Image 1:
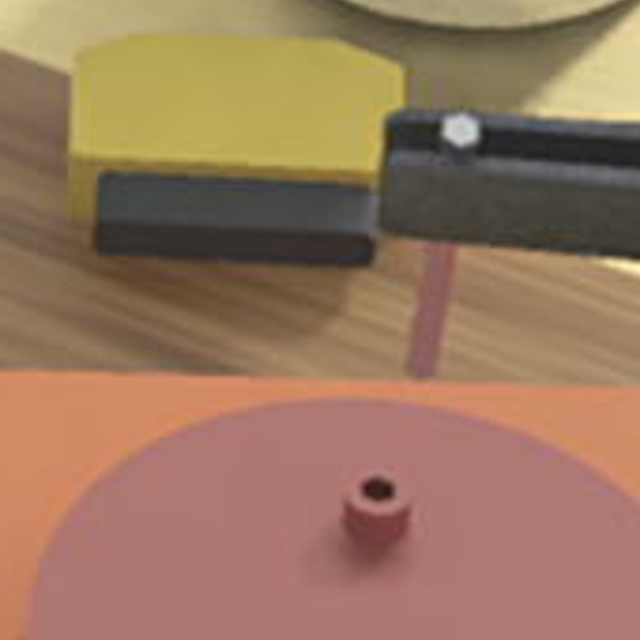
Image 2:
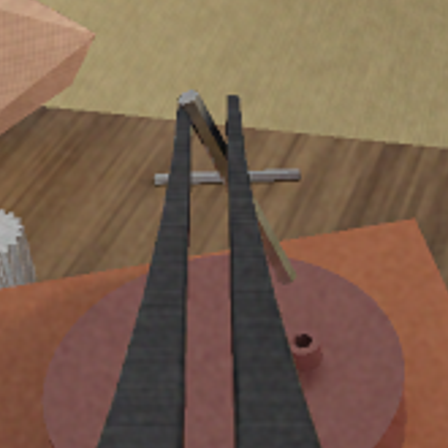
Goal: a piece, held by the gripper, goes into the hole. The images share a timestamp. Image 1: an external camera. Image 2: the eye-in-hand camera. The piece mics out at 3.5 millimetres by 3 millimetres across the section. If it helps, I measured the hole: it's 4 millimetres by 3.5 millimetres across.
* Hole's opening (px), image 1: (378, 490)
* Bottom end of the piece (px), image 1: (420, 367)
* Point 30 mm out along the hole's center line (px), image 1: (395, 256)
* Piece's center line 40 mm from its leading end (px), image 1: (460, 137)
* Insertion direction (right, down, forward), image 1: [0.01, 0.85, 0.53]
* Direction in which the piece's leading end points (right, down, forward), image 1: [0.01, 0.65, 0.76]
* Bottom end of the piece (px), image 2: (287, 278)
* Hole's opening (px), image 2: (302, 341)
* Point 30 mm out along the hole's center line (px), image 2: (288, 209)
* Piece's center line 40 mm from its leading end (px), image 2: (191, 103)
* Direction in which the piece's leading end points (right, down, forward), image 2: [0.41, 0.75, 0.52]
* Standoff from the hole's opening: 17.6 mm
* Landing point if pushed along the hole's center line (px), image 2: (296, 353)
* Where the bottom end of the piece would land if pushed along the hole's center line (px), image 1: (409, 502)
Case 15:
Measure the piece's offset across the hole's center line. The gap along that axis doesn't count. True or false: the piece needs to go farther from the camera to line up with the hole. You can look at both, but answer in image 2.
True
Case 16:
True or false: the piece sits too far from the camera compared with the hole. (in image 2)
False
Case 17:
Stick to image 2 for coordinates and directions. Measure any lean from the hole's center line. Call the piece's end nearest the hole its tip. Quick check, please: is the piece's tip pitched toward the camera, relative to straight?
No
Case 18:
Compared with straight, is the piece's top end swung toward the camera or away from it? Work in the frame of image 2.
The top end is swung toward the camera.
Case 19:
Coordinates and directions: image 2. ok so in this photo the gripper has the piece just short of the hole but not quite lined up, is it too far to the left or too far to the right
too far to the left
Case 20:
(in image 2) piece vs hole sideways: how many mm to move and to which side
1.4 mm, right
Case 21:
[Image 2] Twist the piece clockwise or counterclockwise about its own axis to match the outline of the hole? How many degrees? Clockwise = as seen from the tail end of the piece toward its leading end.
Can't tell exactly from this view: somewhere between 3° clockwise and 30° counterclockwise. I'd look again from closer, or from another side.
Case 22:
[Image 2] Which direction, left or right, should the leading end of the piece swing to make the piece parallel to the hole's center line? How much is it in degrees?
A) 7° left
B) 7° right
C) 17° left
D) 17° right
C
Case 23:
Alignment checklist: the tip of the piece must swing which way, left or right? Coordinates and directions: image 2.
left
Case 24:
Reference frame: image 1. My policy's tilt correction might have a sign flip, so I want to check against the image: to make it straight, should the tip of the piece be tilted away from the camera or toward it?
The tip should be tilted toward the camera.
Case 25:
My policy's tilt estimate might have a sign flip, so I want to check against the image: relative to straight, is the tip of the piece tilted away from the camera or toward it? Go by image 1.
The tip is tilted away from the camera.
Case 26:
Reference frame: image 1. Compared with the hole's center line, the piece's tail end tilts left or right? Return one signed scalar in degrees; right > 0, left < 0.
3
